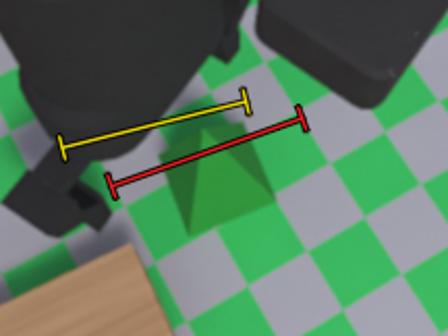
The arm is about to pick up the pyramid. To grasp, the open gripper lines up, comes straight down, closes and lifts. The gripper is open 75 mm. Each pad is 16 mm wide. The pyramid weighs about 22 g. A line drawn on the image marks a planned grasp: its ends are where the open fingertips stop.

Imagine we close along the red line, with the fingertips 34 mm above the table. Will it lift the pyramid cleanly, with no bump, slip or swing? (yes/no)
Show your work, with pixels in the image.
Open fingertips: (111, 186) and (302, 118)
Way in: clear.
The fingers overlap it by 15 mm from their tips.
Width at the pads: 12 mm
Once gripped, the pads press on it about 20° from head-on.
Weight: about 22 g
Center of mass: (213, 166), 0 mm horizontally from the middle of where it's gripped
The pads can hold that.
Answer: yes
